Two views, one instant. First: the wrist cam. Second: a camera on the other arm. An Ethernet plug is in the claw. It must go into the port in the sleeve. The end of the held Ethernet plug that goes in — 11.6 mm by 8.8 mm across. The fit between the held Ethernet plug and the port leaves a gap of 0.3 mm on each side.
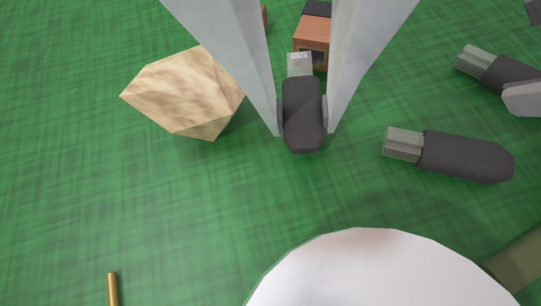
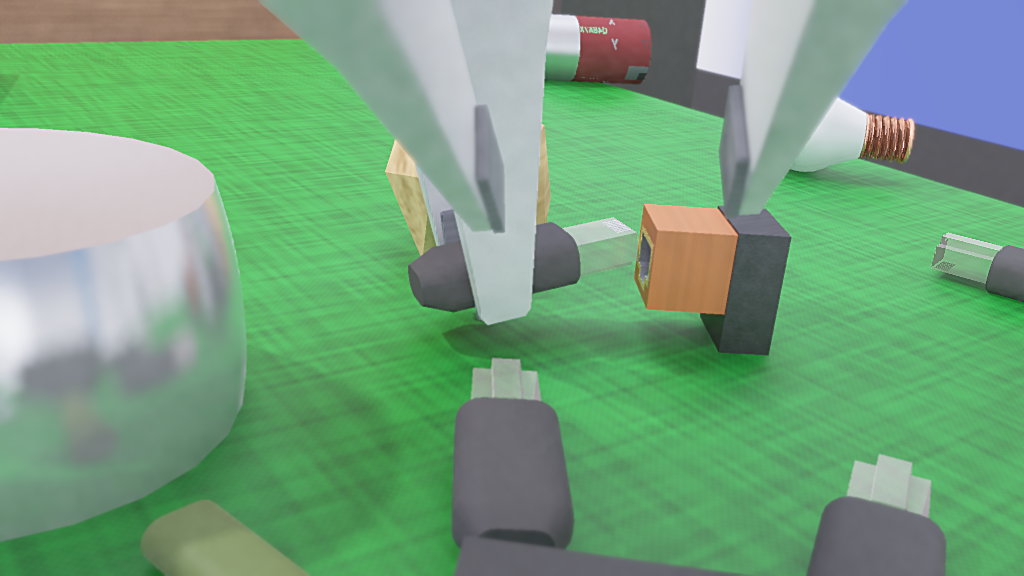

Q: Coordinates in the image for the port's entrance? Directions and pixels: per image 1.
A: (311, 55)
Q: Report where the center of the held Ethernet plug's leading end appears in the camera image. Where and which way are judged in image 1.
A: (299, 55)
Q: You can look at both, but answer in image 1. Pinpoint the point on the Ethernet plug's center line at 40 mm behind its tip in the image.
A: (303, 131)
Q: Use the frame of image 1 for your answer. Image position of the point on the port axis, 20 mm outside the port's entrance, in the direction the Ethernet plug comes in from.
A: (300, 85)
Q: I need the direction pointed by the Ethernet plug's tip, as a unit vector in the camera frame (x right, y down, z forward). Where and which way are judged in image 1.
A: [-0.02, -0.94, 0.34]
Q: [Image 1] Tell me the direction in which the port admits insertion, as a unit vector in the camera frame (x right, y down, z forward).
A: [0.32, -0.84, 0.44]
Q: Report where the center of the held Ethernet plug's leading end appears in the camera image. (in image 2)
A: (626, 238)
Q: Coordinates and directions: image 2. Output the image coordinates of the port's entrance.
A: (645, 255)
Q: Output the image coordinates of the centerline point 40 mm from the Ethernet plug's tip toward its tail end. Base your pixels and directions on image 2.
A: (457, 276)
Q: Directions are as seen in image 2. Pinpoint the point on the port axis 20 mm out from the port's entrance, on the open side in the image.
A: (554, 249)
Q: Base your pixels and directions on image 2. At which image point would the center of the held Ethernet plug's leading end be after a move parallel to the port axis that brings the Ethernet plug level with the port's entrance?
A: (642, 239)
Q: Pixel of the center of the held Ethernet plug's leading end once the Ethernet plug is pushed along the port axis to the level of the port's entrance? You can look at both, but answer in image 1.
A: (301, 50)
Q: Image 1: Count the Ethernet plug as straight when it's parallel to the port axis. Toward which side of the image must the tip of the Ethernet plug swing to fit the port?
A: Right
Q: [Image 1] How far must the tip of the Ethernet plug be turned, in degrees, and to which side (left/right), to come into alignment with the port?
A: 21 degrees, right
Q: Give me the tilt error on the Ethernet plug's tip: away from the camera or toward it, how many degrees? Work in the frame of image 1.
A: Toward the camera, 4°
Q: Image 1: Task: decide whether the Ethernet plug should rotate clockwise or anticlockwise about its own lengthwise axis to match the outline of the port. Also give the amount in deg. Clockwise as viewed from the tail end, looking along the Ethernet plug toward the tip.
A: 0°
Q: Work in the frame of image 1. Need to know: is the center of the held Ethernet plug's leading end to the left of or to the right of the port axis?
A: Left
